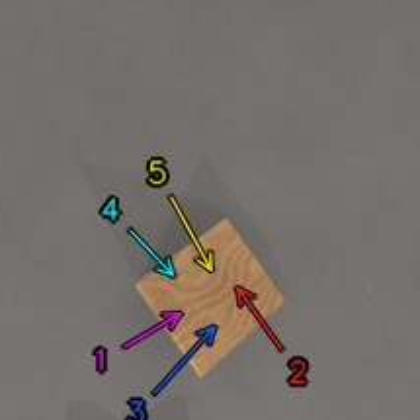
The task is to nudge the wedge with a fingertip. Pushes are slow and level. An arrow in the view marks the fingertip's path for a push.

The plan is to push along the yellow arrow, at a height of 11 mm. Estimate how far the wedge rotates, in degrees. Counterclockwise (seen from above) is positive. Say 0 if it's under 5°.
-26

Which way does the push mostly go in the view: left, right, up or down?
down

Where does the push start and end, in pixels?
From [171, 196] to [211, 269]
